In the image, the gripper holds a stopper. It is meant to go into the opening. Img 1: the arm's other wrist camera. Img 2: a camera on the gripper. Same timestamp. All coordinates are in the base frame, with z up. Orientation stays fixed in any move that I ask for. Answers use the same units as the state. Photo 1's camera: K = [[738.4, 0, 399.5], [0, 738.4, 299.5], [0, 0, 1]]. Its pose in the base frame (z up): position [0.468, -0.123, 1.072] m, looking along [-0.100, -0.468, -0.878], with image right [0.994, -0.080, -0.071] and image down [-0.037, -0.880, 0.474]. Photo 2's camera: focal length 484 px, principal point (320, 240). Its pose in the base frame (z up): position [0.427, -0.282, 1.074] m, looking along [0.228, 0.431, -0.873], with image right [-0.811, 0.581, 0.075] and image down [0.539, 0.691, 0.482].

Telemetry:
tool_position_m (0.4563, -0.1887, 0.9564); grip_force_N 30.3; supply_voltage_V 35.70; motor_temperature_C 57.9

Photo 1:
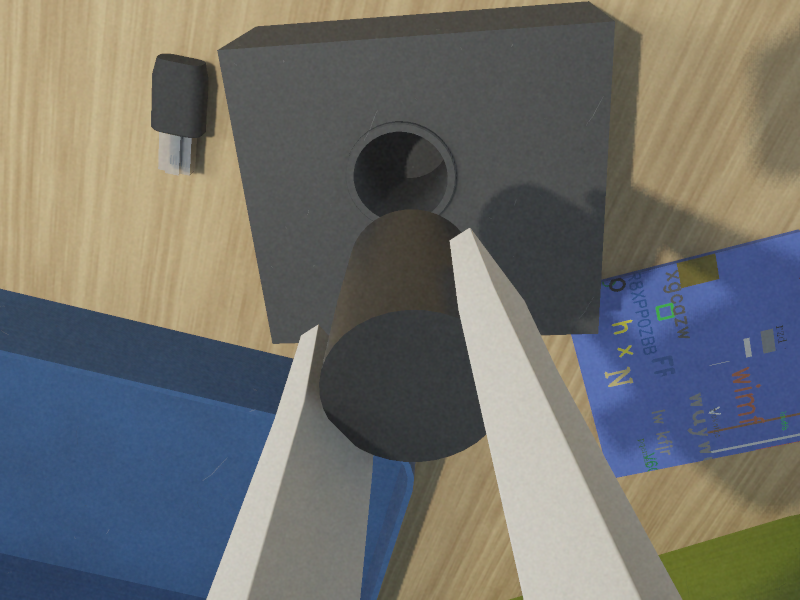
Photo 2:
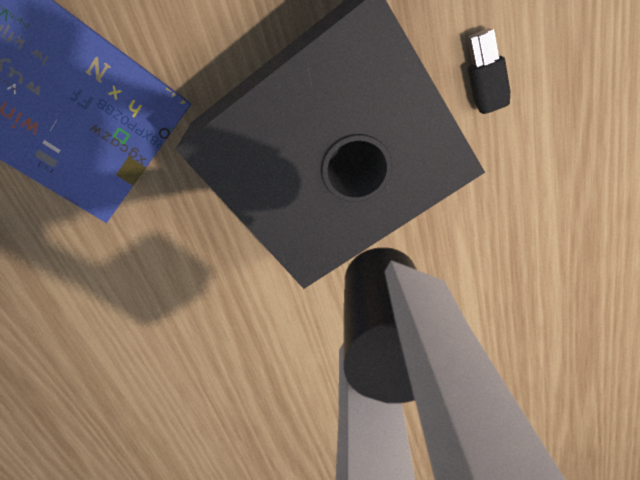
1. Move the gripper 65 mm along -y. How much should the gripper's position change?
(0.0000, -0.0650, 0.0000)
